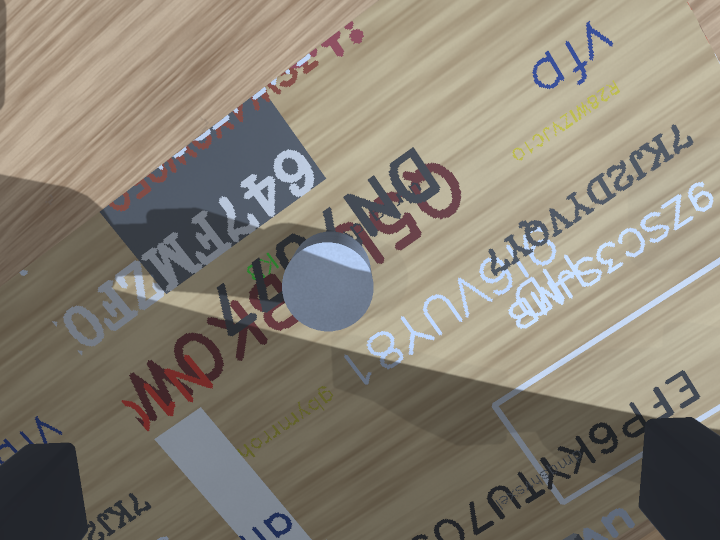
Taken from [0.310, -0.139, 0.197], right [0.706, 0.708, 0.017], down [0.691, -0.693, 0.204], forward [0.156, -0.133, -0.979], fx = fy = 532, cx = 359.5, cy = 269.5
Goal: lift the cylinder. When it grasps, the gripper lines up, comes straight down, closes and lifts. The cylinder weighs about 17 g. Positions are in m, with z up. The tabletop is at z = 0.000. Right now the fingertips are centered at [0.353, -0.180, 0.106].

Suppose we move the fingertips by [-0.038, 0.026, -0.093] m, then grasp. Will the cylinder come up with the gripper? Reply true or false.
false
